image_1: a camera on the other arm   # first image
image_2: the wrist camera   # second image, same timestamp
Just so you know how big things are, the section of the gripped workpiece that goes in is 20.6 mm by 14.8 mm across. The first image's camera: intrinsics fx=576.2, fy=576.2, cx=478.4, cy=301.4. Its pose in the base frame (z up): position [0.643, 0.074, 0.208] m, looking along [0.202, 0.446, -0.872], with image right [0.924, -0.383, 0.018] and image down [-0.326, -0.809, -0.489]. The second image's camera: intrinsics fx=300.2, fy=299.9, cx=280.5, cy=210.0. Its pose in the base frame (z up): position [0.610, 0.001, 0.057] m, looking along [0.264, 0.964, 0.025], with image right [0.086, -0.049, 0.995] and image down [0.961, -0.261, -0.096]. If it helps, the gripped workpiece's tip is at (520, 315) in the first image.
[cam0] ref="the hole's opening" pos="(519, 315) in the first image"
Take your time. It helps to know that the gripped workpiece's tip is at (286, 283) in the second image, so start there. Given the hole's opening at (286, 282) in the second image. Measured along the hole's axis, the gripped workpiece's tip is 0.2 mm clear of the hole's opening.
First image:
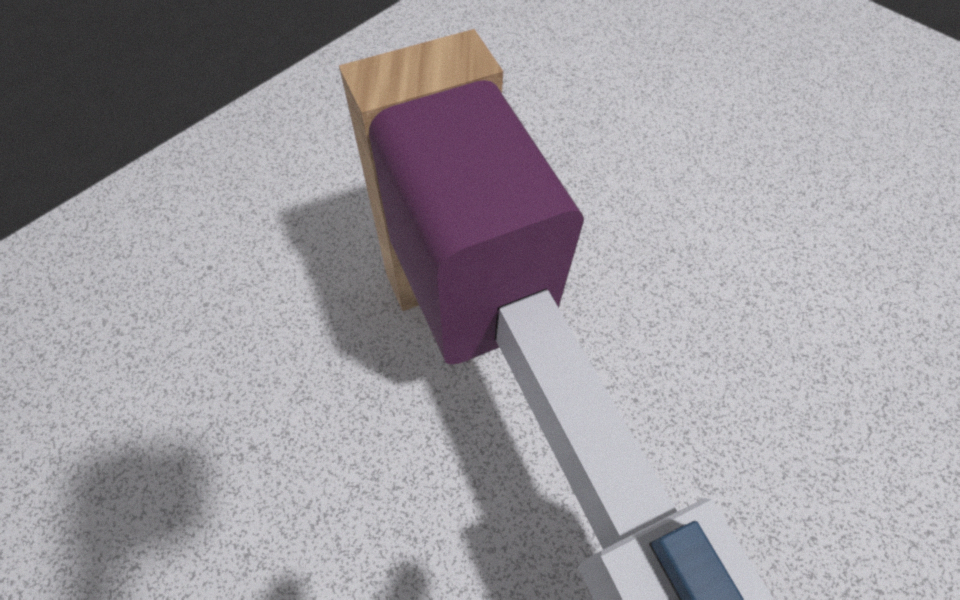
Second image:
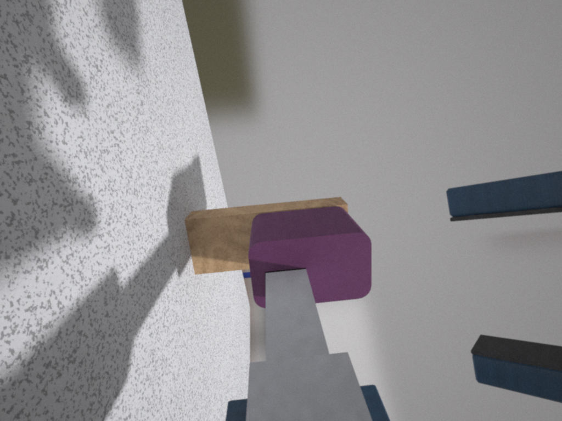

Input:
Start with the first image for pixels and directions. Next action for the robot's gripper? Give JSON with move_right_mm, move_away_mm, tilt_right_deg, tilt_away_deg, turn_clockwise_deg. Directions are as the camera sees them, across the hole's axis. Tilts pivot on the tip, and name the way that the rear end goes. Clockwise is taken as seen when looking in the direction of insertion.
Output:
{"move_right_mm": -0.2, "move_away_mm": 0.1, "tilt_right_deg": 0, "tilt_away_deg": 0, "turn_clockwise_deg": 0}
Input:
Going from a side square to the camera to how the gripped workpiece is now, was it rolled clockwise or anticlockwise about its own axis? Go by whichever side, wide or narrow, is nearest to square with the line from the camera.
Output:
Clockwise
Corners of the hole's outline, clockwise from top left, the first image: (497, 307), (547, 287), (538, 322), (494, 340)
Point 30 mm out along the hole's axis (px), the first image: (568, 406)
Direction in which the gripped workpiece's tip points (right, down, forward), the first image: [-0.41, -0.80, 0.44]
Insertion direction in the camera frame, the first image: [-0.41, -0.80, 0.44]
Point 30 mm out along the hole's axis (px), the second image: (291, 320)
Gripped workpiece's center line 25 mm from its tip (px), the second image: (290, 313)
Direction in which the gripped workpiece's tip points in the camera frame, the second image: [-0.05, -0.29, 0.96]
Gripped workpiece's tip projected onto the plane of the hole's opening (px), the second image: (286, 283)
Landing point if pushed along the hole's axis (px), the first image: (519, 314)
